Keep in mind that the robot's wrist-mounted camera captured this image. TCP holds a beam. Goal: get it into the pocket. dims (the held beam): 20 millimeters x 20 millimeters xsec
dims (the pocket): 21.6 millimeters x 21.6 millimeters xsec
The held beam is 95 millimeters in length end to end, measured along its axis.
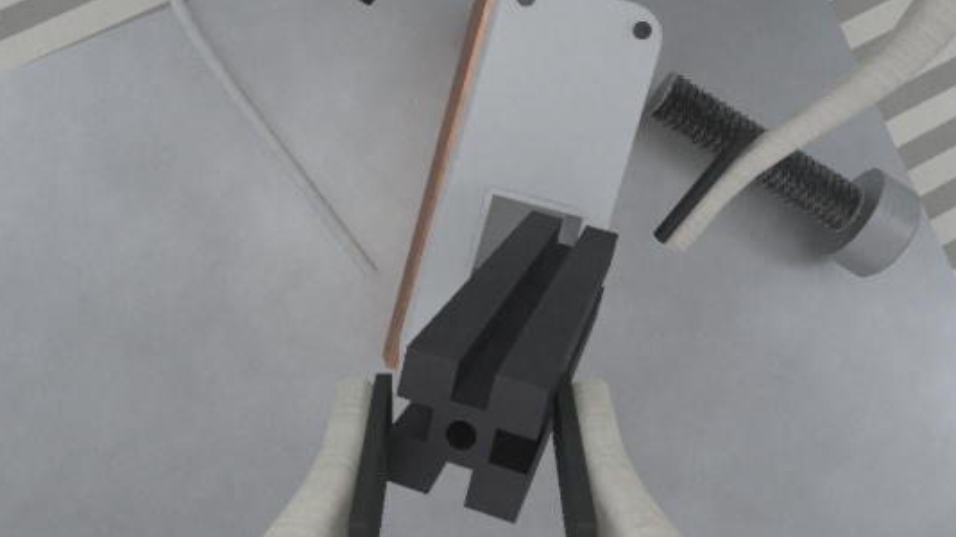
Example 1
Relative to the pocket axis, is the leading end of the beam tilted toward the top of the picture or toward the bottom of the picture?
Up
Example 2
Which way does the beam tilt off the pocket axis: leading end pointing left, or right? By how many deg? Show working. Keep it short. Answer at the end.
Leading end at (564, 263)
50 mm back along its center line: (522, 332)
If it were straight, that would be at (607, 326)
The difference has a component of 82.6 px left
At about 5.62 px/mm, that's 82.6 / 5.62 = 14.7 mm
Its back end leans asin(14.7 / 50) = 17° that way, so its leading end points right
Answer: 17° right
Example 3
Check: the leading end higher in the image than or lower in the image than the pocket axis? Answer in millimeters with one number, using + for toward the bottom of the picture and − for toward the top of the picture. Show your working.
Leading end at (564, 263), pocket at (525, 250)
Gap along the axis ≈ 6.0 mm
Pushed straight in, it lands at (560, 258)
Its miss has a component of 7.8 px toward the bottom of the picture
Scale that way ≈ 4.26 px/mm
Offset = 7.8 / 4.26 = 1.8 mm
Answer: 1.8
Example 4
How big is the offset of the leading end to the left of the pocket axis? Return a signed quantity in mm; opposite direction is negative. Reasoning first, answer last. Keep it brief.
Leading end at (564, 263), pocket at (525, 250)
Gap along the axis ≈ 6.0 mm
Pushed straight in, it lands at (560, 258)
Its miss has a component of 34.9 px right
Scale that way ≈ 4.32 px/mm
Offset = 34.9 / 4.32 = 8.1 mm
Answer: -8.1
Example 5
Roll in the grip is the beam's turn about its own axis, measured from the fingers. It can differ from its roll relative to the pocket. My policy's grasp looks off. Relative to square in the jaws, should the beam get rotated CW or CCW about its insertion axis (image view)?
CCW
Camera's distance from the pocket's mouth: 23.4 cm
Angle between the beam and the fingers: 16°
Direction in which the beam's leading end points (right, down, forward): [0.23, -0.17, 0.96]
